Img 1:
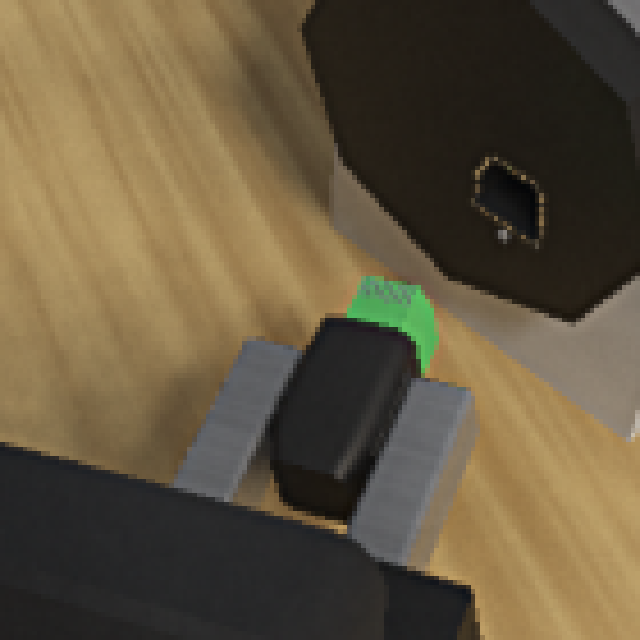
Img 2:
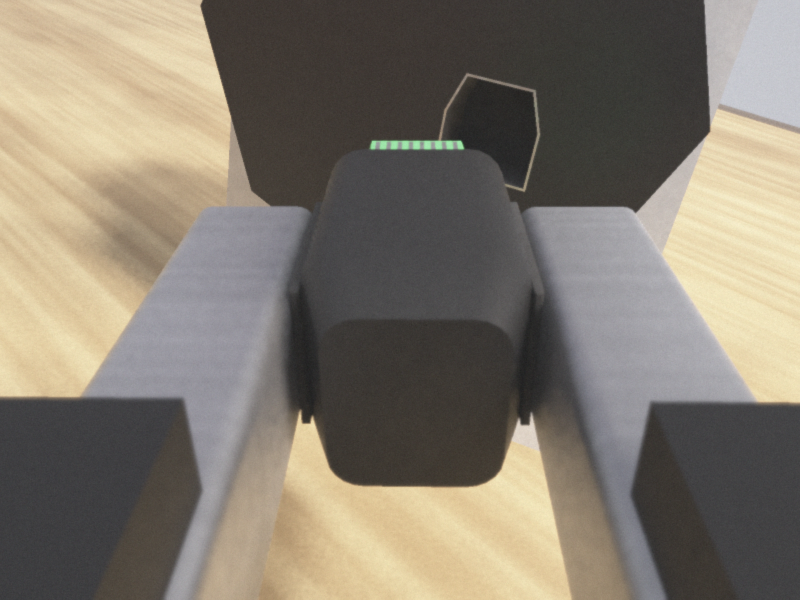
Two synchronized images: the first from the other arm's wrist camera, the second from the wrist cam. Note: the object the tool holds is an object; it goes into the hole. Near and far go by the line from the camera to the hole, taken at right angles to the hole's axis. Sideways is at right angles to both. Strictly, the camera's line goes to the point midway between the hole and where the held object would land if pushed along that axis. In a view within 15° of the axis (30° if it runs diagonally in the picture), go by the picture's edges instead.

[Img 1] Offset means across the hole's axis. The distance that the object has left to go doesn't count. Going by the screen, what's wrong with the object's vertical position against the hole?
It's low
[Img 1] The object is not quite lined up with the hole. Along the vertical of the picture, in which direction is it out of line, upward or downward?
Downward
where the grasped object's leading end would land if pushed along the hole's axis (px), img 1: x=508, y=205
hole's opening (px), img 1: x=510, y=198
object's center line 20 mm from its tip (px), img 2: x=415, y=293
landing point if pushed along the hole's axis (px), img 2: x=486, y=143
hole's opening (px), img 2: x=489, y=131
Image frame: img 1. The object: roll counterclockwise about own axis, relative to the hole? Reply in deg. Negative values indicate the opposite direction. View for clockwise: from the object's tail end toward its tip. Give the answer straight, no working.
10
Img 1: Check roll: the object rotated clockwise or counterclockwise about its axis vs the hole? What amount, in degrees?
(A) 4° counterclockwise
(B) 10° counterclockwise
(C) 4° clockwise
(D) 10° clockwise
B
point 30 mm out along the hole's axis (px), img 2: x=413, y=187
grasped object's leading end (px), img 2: x=416, y=198
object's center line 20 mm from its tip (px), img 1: x=350, y=409
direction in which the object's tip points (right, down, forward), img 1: [0.38, -0.73, 0.58]
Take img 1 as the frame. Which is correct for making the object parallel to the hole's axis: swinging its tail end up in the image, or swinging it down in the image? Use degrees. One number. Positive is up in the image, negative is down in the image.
20
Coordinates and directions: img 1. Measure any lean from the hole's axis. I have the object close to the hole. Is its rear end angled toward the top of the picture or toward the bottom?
Bottom
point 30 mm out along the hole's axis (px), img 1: x=390, y=305
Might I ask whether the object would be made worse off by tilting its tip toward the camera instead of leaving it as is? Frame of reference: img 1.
No
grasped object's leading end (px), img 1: x=396, y=306
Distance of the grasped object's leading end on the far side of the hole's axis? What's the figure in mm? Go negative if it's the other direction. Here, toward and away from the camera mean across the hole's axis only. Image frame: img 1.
2
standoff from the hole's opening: 28 mm
